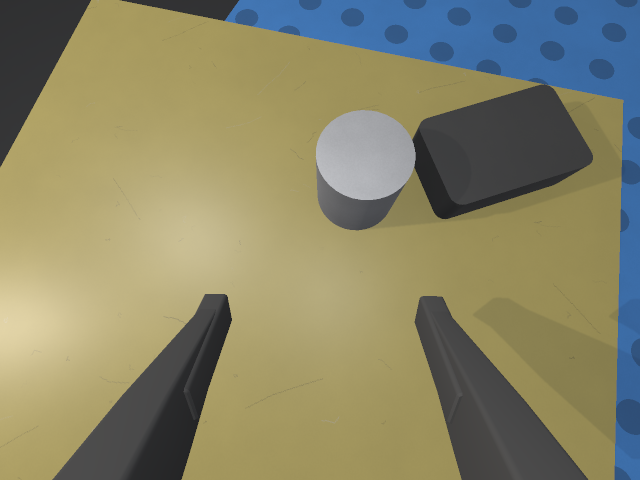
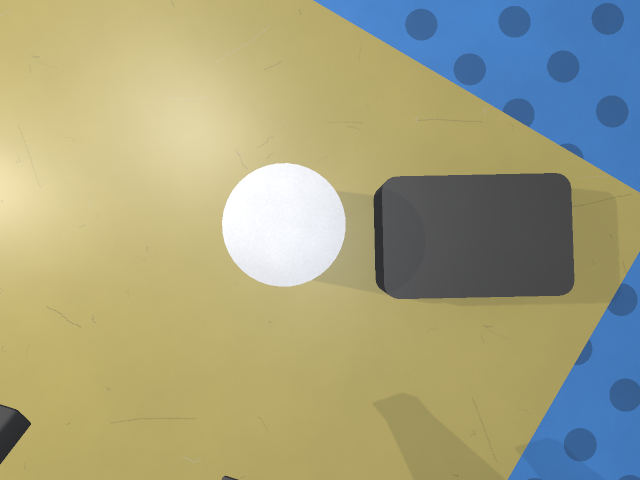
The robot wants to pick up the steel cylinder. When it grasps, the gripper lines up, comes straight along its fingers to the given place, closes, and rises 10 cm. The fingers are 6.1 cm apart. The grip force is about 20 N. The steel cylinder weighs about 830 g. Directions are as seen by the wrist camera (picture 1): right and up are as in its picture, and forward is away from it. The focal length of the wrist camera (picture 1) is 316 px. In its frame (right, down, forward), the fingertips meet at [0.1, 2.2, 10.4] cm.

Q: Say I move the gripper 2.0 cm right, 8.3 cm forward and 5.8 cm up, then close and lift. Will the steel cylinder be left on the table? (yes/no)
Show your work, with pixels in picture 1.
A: Open fingertips: [304, 179] and [408, 180]
Their height above the table: 2.5 cm
Way in: clear.
The fingers overlap it by 3.6 cm from their tips.
Width at the pads: 4.9 cm
Once gripped, the pads press on it head-on.
Weight: about 830 g
Center of mass: [359, 176]
The pads can hold that.
Answer: no

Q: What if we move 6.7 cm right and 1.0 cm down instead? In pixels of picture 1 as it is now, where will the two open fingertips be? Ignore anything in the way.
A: [434, 337] and [621, 339]
